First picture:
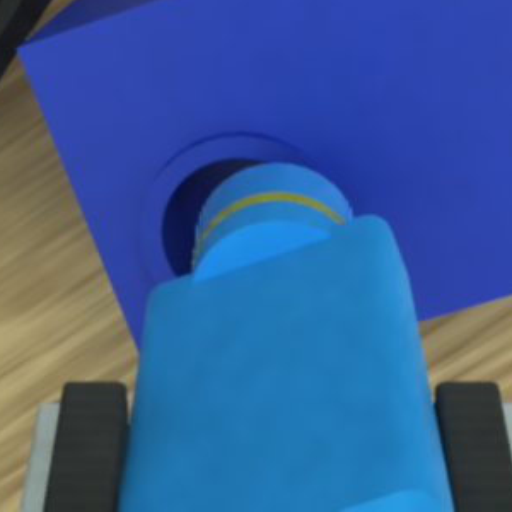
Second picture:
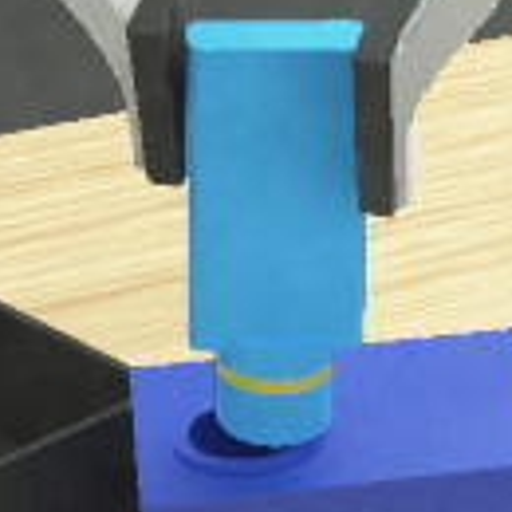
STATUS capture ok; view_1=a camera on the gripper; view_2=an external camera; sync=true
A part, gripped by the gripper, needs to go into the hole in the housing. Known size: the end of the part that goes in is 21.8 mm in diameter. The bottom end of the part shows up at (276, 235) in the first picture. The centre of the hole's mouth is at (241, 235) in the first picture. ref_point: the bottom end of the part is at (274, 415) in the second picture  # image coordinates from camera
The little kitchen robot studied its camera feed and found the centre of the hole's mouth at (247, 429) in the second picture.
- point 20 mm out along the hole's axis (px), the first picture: (223, 293)
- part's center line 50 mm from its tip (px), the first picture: (280, 431)
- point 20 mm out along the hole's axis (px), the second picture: (238, 333)
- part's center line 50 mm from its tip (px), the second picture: (277, 173)
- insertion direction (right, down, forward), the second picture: [0.03, 0.86, 0.51]
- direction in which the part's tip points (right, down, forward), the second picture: [-0.07, 0.82, 0.56]
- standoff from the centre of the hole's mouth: 2.6 mm
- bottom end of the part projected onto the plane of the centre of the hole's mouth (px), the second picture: (275, 427)
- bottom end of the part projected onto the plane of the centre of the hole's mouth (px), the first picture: (278, 228)
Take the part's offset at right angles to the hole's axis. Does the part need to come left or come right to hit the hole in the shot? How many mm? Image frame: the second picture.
Left, 5.2 mm
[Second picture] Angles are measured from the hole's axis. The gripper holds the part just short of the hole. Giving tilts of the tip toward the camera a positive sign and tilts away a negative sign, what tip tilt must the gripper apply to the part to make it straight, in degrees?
+4°
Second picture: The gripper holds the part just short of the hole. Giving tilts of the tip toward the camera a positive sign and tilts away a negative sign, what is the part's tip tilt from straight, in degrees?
-4°
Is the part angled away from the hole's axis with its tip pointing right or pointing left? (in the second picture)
left
